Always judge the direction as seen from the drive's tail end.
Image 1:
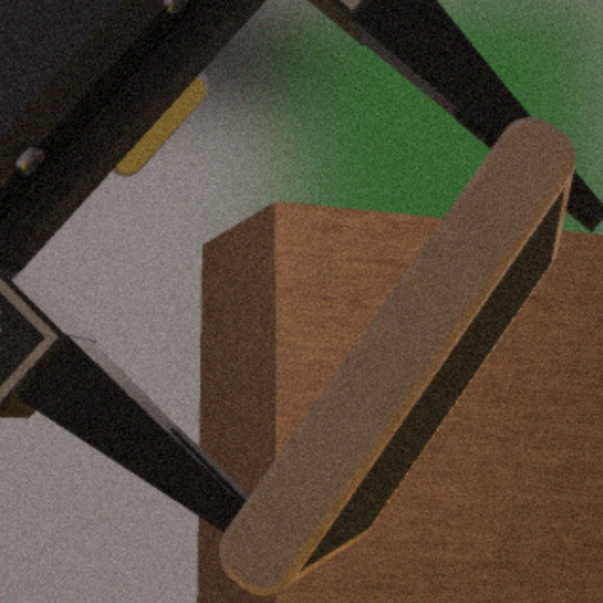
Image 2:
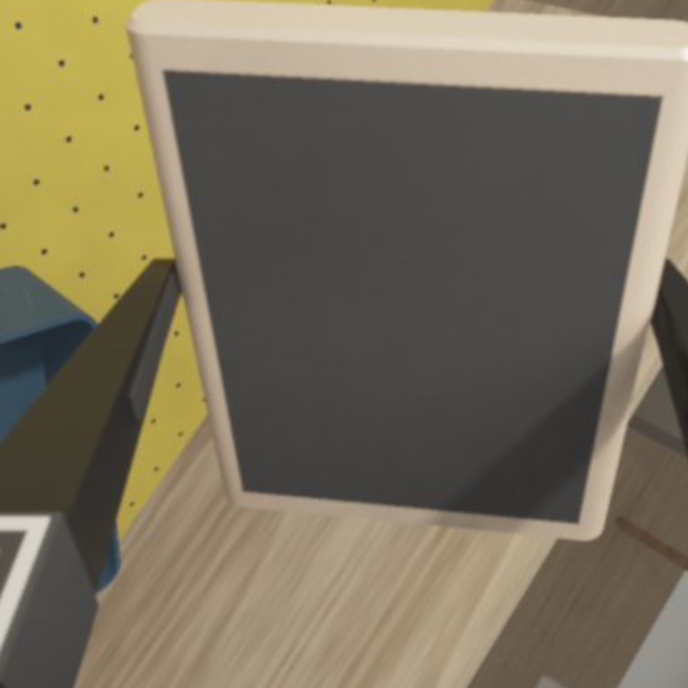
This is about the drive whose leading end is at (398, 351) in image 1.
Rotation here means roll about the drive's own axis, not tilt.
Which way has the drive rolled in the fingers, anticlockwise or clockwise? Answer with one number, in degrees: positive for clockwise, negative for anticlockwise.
+6.8

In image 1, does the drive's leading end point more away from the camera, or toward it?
toward

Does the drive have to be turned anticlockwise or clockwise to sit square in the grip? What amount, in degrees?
6.8° anticlockwise
